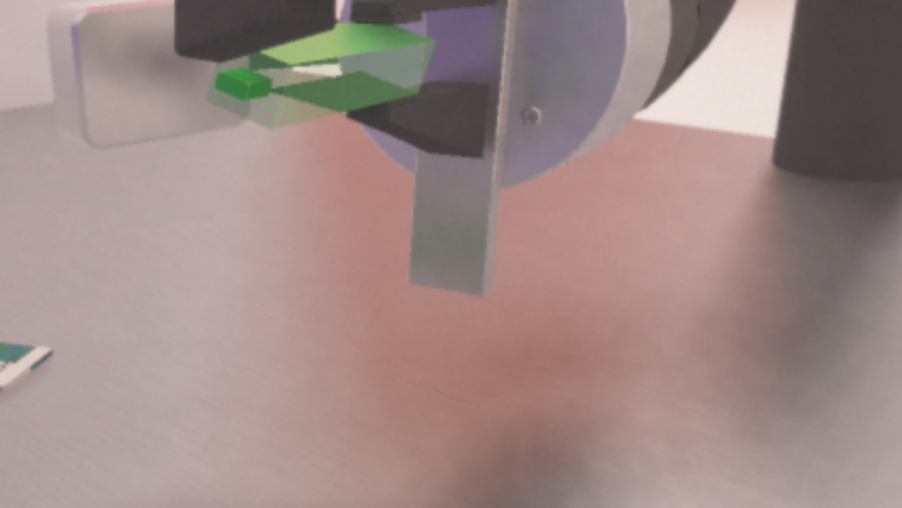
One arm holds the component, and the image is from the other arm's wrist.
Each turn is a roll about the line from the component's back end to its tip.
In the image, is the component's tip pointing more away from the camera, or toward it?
toward
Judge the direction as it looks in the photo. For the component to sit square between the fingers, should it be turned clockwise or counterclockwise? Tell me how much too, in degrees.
16.3° counterclockwise
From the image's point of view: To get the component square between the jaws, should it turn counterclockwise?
yes
